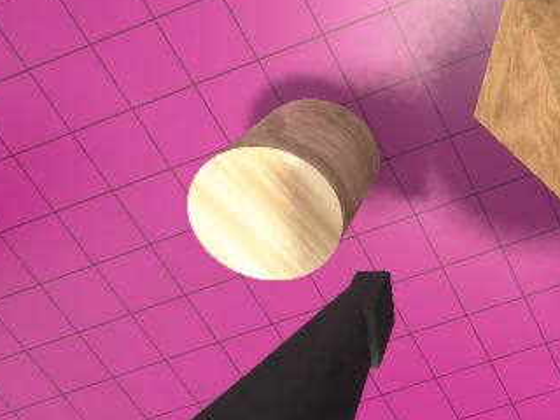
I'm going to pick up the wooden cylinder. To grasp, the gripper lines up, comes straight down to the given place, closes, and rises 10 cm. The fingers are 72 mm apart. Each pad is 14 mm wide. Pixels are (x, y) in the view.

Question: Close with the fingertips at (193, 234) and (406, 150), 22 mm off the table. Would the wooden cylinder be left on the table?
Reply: No
